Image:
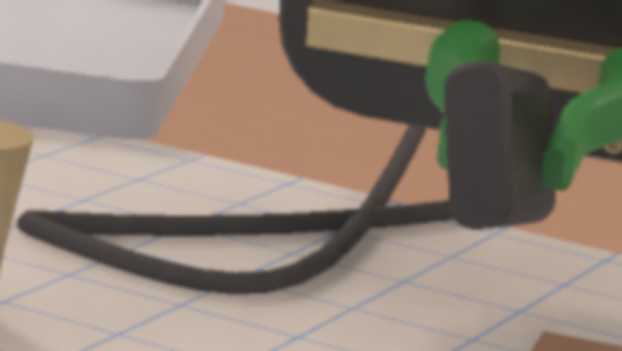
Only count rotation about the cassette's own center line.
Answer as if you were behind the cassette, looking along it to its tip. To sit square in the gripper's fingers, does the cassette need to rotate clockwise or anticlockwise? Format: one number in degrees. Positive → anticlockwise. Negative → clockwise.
+15
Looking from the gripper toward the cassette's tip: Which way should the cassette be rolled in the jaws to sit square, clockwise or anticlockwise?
Anticlockwise
